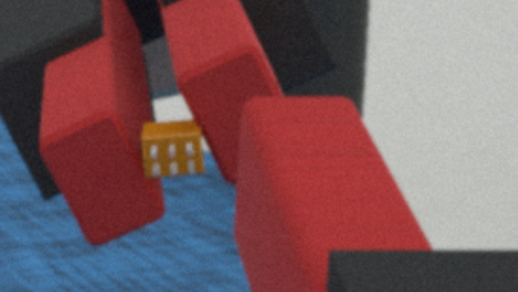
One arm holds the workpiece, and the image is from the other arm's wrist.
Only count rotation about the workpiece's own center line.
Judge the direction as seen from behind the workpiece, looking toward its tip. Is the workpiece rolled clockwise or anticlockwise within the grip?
Anticlockwise
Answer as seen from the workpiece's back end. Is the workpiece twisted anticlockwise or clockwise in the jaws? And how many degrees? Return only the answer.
Anticlockwise, 20°
